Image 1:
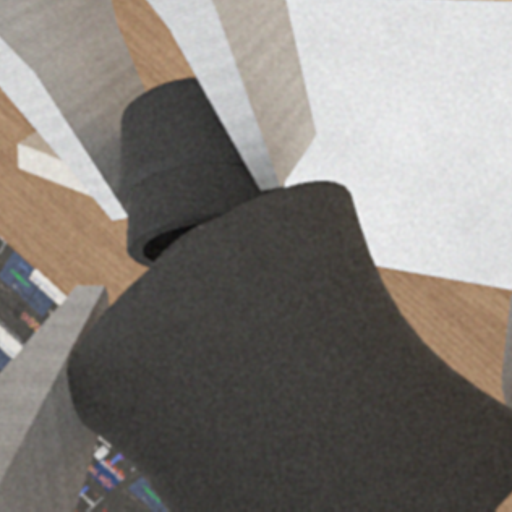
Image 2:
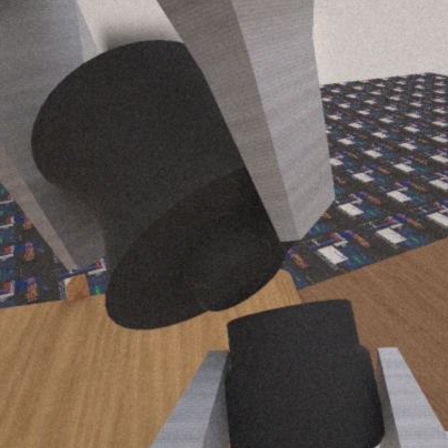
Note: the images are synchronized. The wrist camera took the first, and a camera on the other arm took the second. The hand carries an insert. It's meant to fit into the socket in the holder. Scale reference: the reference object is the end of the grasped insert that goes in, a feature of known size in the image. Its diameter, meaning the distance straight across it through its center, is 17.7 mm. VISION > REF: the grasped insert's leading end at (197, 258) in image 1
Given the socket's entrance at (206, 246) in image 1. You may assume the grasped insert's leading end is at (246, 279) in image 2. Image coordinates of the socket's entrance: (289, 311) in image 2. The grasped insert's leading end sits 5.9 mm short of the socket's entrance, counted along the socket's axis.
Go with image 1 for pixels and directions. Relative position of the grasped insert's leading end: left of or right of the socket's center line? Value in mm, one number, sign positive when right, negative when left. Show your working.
Tip at (197, 258), socket at (206, 246)
Gap along the axis ≈ 5.9 mm
Pushed straight in, it lands at (196, 218)
Its miss has a component of 8.8 px left
Scale that way ≈ 6.75 px/mm
Offset = 8.8 / 6.75 = 1.3 mm
Final answer: -1.3
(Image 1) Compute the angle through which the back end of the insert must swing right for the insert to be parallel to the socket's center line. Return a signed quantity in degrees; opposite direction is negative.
-28
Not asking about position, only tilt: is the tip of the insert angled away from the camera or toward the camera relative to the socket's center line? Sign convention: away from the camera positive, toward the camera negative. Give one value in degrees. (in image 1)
8
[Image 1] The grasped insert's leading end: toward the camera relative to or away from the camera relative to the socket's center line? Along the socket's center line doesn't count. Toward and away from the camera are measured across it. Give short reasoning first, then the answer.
Image 1: tip at (197, 258), socket at (206, 246)
Image 2: tip at (246, 279), socket at (289, 311)
Let g be the gap along the axis, d the offset away from image 1's camera, and s the offset to the right in image 1
s ≈ -1.3 mm
In image 1 it looks 1.5 mm out along the axis: 0.94 g + 0.34 d = 1.5
In image 2 it looks -6.7 mm across the axis (right is positive): 0.64 d - 0.77 s = -6.7
Solving: g = 5.9 mm, d = -12.0 mm
Final answer: Toward
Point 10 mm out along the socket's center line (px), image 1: (208, 312)
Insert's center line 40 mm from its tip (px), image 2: (150, 139)
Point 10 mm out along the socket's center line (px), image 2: (281, 260)
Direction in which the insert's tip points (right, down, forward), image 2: [0.60, 0.64, -0.48]
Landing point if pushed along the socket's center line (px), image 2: (251, 313)
